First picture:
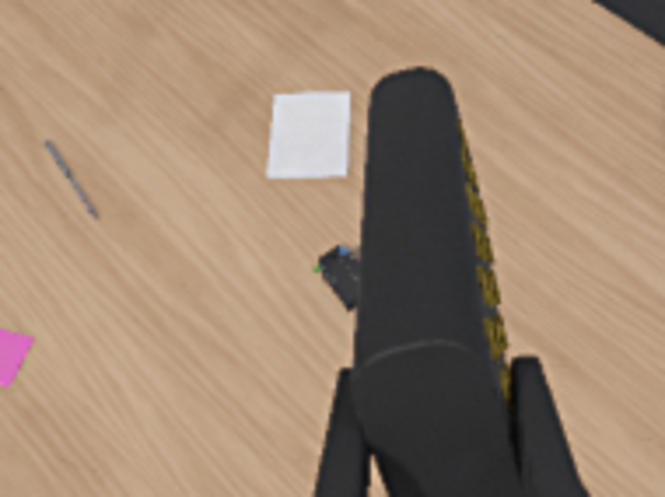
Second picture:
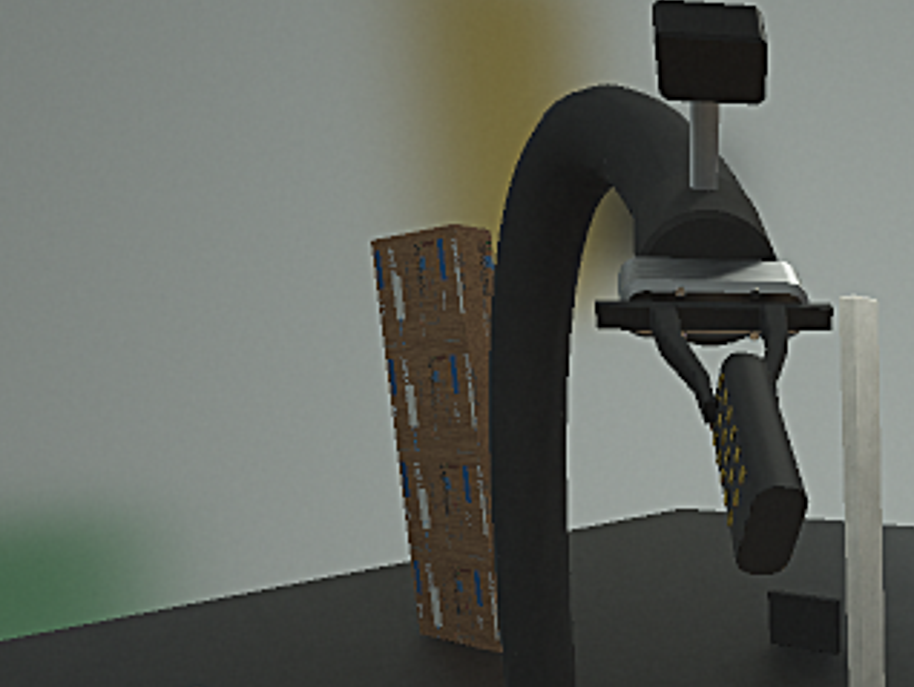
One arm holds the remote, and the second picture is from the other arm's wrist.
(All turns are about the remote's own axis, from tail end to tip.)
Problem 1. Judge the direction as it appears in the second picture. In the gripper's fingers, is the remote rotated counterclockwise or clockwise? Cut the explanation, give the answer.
Clockwise
